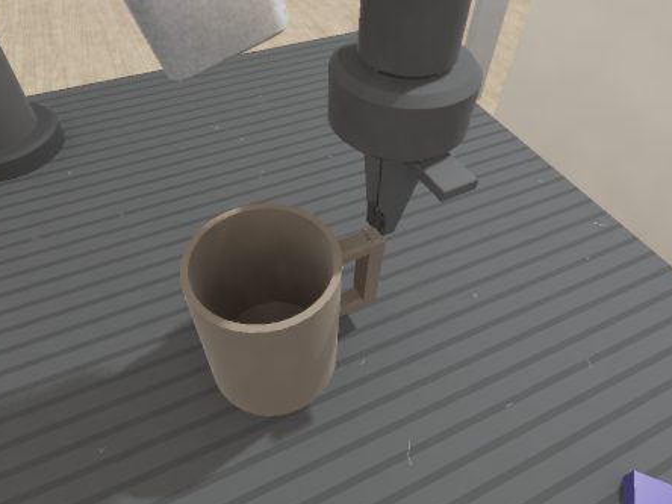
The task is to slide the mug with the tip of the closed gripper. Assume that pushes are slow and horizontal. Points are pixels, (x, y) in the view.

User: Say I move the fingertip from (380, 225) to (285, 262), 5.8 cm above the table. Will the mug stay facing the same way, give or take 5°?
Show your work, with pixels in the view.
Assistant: In the view, it goes mostly left.
The center of mass is at (280, 314). Projected to the push's height, it's at (278, 293).
The push's line passes above the center of mass.
Pushing left, above the center of mass, turns it counterclockwise.
Answer: No
